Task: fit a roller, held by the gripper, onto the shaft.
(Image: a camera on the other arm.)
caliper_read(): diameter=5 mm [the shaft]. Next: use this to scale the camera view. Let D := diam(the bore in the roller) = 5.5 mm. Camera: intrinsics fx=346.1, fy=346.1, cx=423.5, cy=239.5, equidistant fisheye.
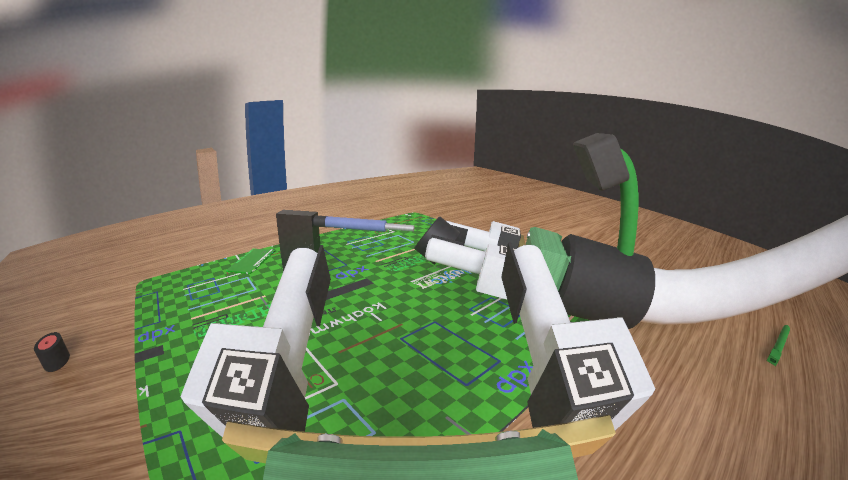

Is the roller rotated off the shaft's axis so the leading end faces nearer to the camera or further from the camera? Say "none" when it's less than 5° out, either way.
nearer

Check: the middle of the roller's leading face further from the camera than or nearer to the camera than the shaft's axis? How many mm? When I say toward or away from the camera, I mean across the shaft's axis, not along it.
Can't tell exactly from this view: somewhere between 3.0 mm nearer and 15.0 mm further. A closer look or another angle would help.

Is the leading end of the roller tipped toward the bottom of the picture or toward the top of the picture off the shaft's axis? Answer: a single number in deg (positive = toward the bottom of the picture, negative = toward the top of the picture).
-34

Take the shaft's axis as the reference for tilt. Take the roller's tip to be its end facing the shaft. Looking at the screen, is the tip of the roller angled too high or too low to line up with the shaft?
Too high

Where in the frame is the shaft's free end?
x=413, y=228

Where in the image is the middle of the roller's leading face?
x=426, y=232

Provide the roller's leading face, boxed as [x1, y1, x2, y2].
[413, 215, 439, 248]

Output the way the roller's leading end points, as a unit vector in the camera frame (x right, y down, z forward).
[-0.78, -0.62, 0.02]

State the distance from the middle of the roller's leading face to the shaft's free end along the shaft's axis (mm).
9.7

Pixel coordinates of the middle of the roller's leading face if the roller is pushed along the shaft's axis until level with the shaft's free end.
x=414, y=231

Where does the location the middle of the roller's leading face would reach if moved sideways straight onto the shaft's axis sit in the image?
x=426, y=229
